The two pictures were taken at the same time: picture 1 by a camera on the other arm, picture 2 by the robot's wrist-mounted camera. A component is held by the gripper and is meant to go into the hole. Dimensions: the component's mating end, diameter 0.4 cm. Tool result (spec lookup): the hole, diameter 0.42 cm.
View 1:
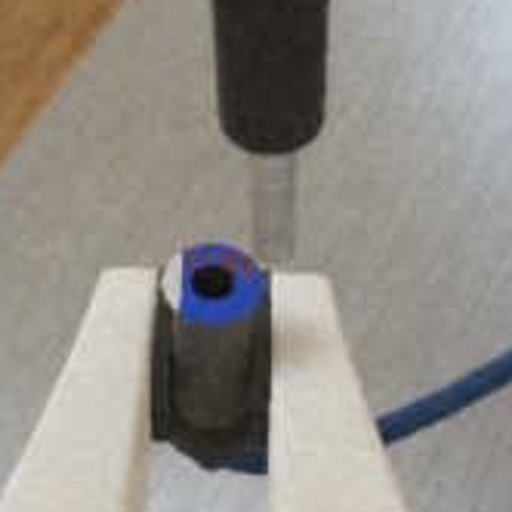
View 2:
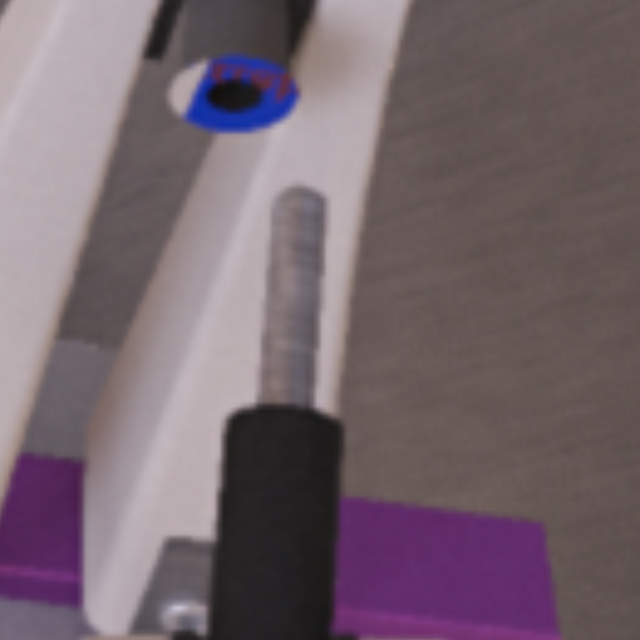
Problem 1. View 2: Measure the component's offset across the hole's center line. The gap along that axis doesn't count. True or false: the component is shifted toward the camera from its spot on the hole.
False
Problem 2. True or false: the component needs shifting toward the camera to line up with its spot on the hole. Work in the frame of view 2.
True
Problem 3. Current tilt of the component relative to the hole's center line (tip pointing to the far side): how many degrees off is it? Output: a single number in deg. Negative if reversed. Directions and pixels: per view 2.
-4
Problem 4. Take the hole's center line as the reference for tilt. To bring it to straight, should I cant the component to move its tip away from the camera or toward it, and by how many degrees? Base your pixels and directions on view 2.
Tip away from the camera, 4°
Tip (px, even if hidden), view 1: [273, 249]
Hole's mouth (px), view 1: [212, 282]
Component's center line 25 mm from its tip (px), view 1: [270, 51]
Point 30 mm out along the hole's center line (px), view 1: [213, 36]
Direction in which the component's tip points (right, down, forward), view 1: [0.10, 0.63, 0.77]
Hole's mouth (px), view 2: [234, 95]
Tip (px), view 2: [300, 194]
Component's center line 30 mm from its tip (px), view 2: [271, 595]
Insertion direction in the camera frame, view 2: [0.04, -0.89, 0.45]
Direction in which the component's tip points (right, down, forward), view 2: [0.10, -0.92, 0.39]
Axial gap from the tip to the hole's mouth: 7 mm
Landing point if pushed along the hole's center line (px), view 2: [300, 118]
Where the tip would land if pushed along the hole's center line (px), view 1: [270, 295]
